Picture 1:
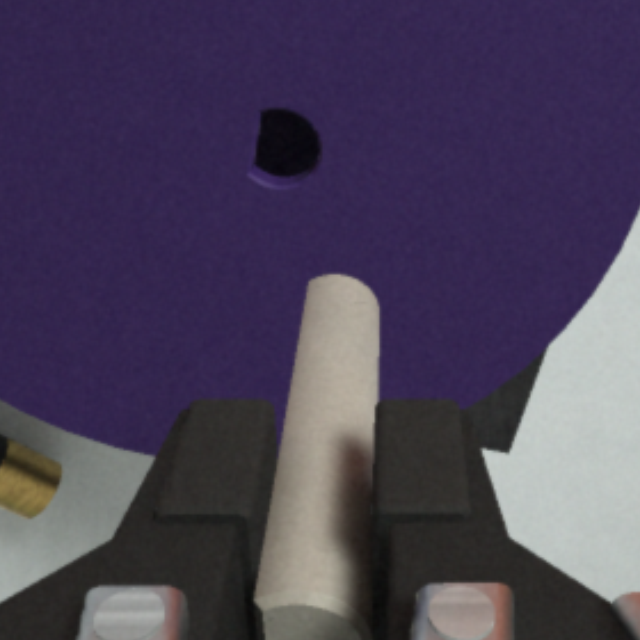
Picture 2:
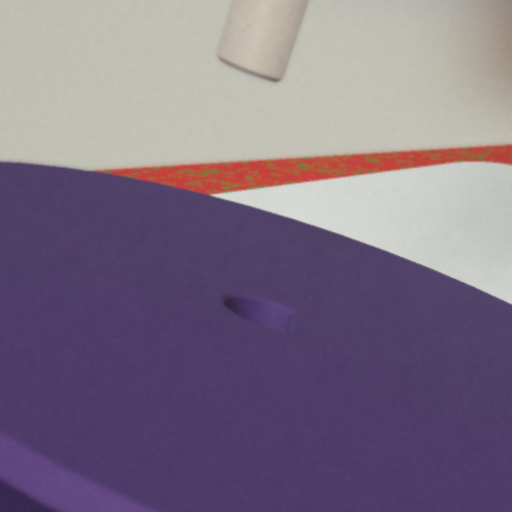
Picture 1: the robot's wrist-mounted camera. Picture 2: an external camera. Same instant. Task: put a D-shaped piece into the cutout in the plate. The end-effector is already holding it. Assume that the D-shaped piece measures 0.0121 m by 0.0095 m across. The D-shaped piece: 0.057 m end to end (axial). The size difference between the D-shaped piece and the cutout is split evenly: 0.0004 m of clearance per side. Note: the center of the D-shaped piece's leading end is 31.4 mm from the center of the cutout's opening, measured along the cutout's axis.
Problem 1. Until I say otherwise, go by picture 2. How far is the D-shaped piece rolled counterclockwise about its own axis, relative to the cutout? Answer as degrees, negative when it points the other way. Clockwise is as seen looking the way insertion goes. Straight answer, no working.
13
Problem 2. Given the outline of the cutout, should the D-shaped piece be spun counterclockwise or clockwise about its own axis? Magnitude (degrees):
clockwise, 13°
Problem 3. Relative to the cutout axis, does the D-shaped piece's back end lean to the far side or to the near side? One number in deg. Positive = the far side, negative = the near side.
0
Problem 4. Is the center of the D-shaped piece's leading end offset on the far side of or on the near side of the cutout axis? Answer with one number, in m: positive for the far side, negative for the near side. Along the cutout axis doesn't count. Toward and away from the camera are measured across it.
0.0094
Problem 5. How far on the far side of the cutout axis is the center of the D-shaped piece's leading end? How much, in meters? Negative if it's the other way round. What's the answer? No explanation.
0.0094
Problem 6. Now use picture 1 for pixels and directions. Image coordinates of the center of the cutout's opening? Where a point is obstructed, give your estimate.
(279, 149)
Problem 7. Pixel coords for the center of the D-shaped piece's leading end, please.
(335, 310)
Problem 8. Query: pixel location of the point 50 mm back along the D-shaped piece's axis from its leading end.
(305, 588)
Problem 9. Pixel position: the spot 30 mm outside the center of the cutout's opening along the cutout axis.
(254, 226)
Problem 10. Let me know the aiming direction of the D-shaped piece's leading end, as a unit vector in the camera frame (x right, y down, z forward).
[-0.03, -0.48, 0.88]
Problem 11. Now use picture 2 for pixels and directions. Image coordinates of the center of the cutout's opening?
(266, 312)
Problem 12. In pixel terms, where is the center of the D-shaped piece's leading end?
(253, 71)
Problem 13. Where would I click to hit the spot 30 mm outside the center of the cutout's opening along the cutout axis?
(333, 119)
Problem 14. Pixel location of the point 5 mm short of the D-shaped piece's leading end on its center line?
(264, 38)
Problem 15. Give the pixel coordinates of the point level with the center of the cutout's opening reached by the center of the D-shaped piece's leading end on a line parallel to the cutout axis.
(189, 268)
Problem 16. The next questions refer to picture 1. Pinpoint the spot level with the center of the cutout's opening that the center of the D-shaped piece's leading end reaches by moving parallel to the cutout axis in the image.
(345, 218)
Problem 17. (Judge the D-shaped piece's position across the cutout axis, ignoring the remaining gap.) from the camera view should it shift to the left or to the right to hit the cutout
to the left
